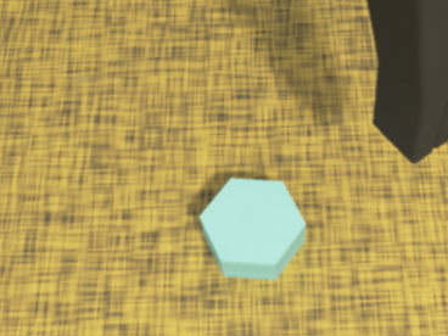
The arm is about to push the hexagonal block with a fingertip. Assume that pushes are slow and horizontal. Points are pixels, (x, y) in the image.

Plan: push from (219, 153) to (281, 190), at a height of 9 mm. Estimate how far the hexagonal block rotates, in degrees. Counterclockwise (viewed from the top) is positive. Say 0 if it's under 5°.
-41
